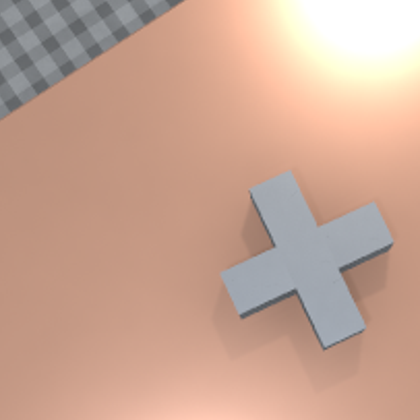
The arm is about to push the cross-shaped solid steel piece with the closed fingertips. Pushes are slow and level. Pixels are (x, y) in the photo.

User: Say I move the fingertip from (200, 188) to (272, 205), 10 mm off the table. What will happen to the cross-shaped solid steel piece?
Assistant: It slides, and turns clockwise by about 10° (seen from above).
